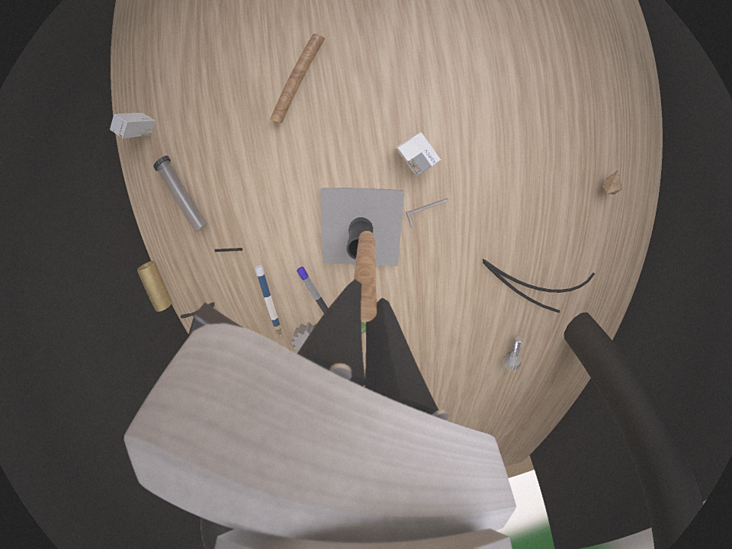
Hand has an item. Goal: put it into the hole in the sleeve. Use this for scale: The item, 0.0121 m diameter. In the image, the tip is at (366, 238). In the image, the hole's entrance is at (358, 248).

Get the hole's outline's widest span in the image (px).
19
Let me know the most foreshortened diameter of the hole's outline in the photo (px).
17
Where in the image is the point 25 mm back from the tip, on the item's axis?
(366, 252)
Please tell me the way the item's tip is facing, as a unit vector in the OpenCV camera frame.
[0.03, -0.50, 0.87]
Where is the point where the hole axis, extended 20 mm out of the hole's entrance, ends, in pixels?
(357, 260)
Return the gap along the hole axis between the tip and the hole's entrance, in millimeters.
0.2
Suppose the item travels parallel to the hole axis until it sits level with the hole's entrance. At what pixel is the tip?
(366, 238)
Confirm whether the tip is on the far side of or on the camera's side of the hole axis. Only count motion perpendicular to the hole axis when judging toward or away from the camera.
Camera's side
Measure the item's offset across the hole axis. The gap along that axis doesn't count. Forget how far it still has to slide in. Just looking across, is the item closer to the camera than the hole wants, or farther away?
closer
